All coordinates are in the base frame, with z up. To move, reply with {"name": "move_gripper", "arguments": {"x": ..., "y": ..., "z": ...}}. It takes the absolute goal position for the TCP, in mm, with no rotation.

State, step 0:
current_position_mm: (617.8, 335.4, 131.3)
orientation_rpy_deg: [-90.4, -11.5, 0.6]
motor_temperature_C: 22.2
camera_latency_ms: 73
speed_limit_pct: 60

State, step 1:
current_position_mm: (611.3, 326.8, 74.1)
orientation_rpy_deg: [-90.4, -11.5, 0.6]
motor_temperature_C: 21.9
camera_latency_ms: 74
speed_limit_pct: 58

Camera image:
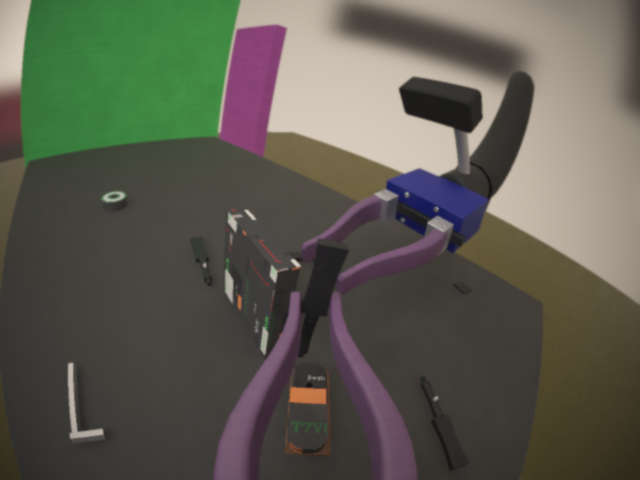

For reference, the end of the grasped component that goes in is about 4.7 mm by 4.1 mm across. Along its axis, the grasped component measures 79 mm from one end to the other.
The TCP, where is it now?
(611.3, 326.8, 74.1)

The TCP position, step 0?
(617.8, 335.4, 131.3)
